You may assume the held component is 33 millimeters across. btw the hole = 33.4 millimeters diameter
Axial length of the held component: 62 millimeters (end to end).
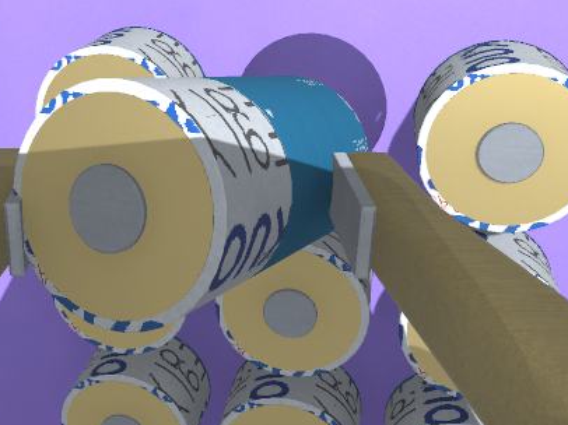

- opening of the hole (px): (309, 108)
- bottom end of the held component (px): (287, 159)
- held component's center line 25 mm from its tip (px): (232, 174)
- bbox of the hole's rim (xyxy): [235, 33, 386, 179]
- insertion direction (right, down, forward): [0.23, -0.35, 0.91]
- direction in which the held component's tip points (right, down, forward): [0.47, -0.12, 0.87]
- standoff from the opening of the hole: 22 mm
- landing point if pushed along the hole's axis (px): (300, 127)

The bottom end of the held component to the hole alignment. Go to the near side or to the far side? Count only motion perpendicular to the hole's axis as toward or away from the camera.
near side

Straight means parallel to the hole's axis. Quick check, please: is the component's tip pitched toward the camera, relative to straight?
No

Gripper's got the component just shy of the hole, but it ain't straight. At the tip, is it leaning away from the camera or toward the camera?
Away

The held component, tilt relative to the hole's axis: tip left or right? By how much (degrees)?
18° right

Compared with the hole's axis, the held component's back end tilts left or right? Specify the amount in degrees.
18° left
